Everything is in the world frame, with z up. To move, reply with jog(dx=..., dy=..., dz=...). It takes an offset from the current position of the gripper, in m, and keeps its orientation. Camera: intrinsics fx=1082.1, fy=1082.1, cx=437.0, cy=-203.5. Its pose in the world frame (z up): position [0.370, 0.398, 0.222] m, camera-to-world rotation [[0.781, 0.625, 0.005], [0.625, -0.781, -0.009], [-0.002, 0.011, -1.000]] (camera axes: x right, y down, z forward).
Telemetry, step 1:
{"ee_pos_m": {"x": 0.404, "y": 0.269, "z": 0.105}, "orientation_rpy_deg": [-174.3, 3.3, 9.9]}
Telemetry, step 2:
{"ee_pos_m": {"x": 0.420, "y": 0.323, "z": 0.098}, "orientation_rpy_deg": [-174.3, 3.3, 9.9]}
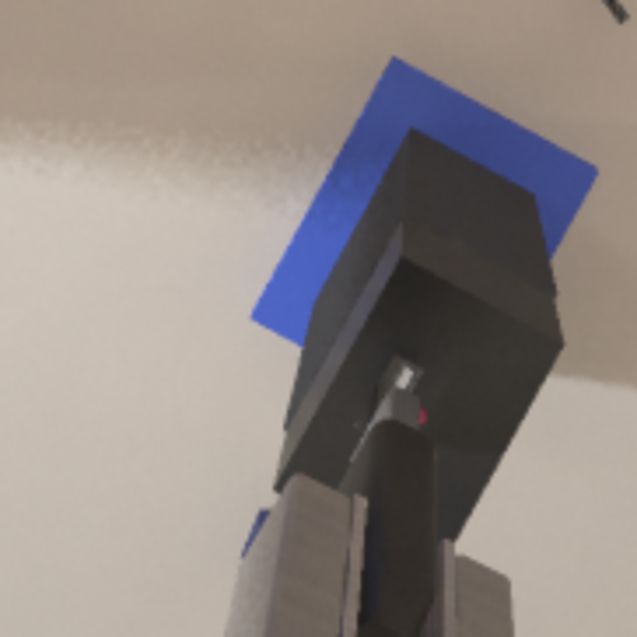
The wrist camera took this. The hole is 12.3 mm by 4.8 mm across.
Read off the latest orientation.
[-174.3, 3.3, 9.9]
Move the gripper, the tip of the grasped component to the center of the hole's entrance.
jog(dx=0.000, dy=0.000, dz=-0.007)
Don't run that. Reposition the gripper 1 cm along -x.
jog(dx=-0.010, dy=0.000, dz=0.000)
